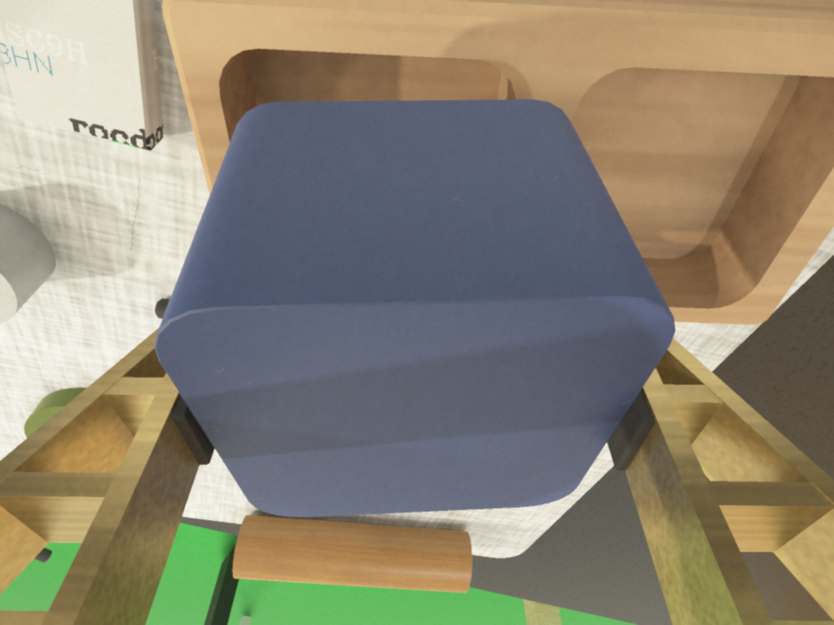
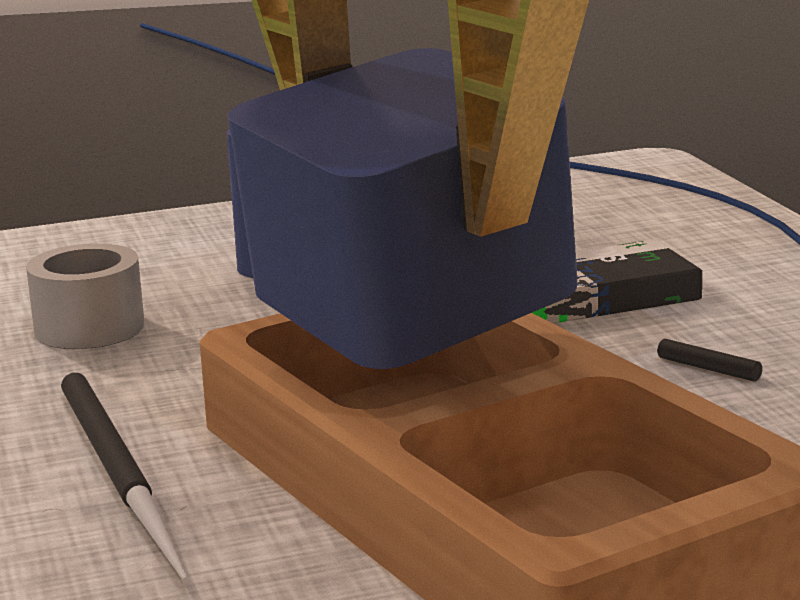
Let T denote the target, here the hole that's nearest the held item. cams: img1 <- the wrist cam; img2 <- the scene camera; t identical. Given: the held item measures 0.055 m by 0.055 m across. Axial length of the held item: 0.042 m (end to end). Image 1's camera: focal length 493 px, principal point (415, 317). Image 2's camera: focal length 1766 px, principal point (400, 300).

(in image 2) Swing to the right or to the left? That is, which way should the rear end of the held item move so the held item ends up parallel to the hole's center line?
Right

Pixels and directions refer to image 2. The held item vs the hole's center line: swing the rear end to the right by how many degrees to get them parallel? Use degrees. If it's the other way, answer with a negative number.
4

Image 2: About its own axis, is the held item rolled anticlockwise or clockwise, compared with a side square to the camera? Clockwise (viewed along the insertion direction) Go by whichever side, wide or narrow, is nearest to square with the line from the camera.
Anticlockwise

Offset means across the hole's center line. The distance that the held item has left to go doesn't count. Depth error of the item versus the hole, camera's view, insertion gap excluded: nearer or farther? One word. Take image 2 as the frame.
nearer

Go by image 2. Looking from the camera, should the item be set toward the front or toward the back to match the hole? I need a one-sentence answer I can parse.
It should be set toward the back.

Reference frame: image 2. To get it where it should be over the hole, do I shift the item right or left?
left

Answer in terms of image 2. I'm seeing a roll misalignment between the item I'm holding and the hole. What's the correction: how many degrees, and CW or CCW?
2° CW

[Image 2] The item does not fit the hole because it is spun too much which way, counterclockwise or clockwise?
counterclockwise

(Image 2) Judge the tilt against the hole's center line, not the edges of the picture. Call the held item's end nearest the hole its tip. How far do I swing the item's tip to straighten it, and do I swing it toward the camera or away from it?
6°, toward the camera

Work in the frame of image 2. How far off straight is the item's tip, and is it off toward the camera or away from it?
6°, away from the camera

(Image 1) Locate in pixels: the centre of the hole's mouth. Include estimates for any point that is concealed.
(370, 196)

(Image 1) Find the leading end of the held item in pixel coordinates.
(406, 241)

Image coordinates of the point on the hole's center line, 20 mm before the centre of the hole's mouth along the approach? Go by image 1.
(362, 248)

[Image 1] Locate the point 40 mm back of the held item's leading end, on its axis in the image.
(416, 427)

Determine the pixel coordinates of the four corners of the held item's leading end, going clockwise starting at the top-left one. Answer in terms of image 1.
(220, 101), (585, 98), (522, 328), (287, 335)

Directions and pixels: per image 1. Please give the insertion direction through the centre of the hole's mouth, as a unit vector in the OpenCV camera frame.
[0.01, -0.67, 0.74]

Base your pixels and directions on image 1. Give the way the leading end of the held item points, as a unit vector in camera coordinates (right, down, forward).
[-0.05, -0.75, 0.66]

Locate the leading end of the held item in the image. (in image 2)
(413, 288)

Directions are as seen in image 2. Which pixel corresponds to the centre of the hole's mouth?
(400, 344)

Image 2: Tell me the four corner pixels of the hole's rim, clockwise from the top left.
(232, 334), (438, 283), (575, 353), (354, 416)

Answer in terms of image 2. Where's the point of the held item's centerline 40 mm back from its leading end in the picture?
(394, 115)

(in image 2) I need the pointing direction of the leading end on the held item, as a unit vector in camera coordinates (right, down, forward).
[0.10, 0.89, 0.45]

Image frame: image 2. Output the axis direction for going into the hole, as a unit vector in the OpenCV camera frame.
[0.04, 0.94, 0.35]

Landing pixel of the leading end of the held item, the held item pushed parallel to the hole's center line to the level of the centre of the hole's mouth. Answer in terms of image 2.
(416, 355)

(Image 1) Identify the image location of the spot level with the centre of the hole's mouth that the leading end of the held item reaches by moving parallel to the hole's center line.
(407, 200)
